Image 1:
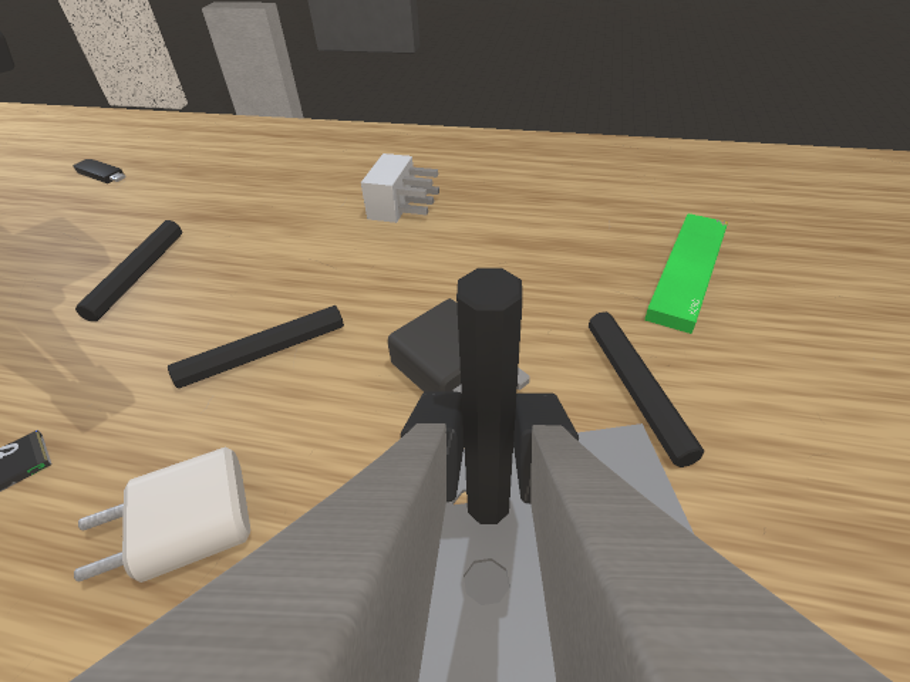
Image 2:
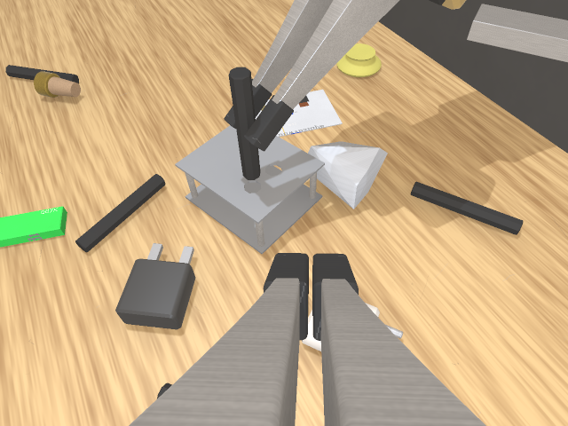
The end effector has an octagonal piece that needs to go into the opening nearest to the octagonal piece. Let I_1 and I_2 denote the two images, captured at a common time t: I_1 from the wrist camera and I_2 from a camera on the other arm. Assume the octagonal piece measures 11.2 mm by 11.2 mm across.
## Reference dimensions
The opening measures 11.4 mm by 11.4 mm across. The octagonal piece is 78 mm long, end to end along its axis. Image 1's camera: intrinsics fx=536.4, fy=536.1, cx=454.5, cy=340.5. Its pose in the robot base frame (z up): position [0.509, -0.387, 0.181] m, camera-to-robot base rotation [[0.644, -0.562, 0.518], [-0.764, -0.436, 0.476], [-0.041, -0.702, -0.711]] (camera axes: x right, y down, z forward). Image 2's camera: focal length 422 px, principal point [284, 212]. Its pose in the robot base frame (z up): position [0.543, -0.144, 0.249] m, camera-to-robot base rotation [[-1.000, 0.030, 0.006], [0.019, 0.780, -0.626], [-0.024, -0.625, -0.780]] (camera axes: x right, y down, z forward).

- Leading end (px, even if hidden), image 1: [488, 505]
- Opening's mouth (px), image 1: [473, 506]
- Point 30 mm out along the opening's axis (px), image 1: [471, 448]
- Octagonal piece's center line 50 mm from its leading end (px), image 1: [489, 390]
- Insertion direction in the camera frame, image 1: [0.04, 0.70, 0.71]
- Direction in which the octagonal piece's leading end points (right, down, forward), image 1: [0.04, 0.70, 0.71]
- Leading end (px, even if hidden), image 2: [251, 174]
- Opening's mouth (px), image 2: [252, 186]
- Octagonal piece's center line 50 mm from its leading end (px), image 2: [244, 115]
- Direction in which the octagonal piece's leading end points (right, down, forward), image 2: [0.02, 0.63, 0.78]
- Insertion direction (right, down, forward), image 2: [0.02, 0.63, 0.78]
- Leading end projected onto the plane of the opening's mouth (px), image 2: [252, 181]
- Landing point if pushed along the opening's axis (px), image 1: [488, 516]
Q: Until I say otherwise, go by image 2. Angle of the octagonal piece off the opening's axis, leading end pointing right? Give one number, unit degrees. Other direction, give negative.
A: 0
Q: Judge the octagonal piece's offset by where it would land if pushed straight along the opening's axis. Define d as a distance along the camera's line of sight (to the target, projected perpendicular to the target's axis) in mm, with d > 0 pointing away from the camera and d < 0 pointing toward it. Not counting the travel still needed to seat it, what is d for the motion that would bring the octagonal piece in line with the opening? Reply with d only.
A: -5.2
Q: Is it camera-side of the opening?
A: No.
